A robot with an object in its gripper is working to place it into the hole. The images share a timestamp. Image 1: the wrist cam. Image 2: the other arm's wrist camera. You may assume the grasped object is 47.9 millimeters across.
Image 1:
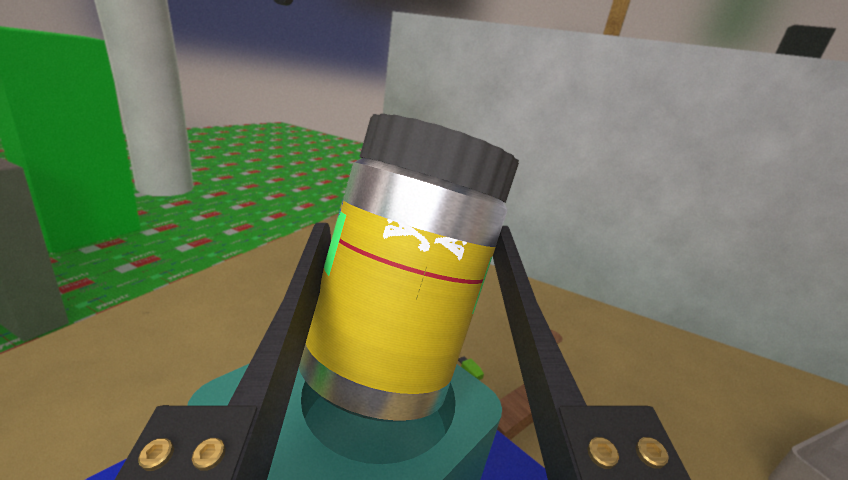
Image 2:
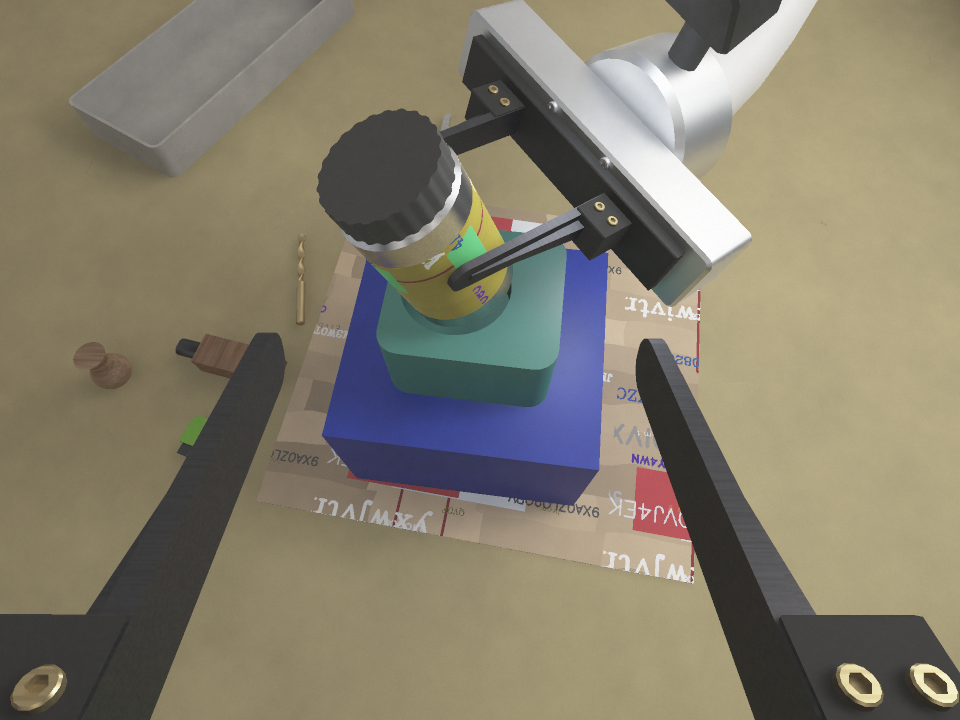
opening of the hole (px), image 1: x=380, y=391
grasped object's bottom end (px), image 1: x=372, y=377
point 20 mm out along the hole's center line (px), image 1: x=387, y=344
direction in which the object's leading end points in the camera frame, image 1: [-0.29, 0.95, 0.11]
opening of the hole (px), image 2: x=455, y=285
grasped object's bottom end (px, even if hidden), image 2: x=462, y=279
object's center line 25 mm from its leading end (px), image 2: x=440, y=249
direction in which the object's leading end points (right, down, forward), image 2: [0.33, 0.36, 0.87]
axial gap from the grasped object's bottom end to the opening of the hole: 7.4 mm
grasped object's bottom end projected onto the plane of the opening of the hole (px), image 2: x=462, y=288
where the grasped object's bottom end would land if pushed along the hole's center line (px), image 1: x=370, y=394
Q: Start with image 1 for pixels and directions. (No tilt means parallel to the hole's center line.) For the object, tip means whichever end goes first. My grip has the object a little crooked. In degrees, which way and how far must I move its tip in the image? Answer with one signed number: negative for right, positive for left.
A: -9°
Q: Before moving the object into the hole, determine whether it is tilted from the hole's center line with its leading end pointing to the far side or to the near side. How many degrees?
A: 17 degrees to the near side
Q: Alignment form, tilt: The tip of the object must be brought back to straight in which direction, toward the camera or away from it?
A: The tip must be brought back 17° away from the camera.
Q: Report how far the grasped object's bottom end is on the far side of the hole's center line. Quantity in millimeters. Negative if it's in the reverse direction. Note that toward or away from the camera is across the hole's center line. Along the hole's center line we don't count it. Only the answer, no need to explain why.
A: -1.7
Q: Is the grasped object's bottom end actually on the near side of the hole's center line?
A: yes
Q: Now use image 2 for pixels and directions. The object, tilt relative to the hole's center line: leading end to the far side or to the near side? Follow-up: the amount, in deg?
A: 1 degree to the far side
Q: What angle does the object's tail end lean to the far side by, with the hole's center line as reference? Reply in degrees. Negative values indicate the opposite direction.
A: -1
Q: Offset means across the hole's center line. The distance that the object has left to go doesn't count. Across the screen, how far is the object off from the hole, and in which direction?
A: 3.2 mm to the right
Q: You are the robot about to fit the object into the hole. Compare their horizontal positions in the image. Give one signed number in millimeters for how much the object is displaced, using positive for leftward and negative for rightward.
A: -3.2 mm
